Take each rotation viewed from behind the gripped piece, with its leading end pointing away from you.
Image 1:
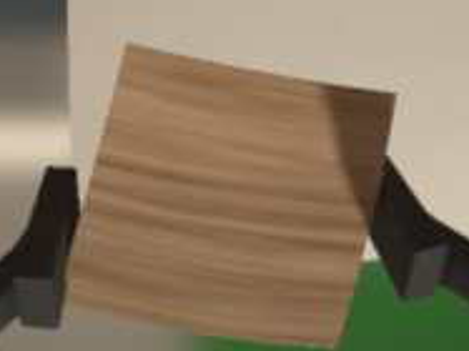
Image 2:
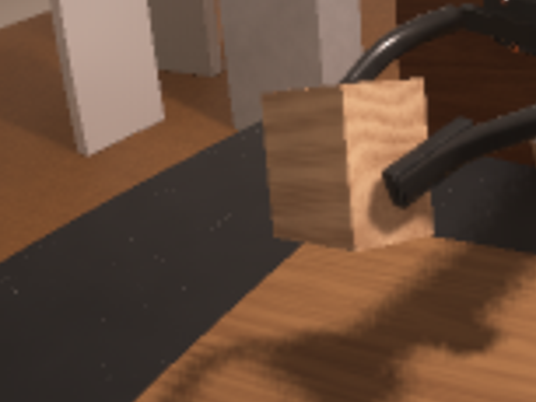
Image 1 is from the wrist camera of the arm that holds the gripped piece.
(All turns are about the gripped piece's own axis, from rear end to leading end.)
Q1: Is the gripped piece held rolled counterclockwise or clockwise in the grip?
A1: Clockwise
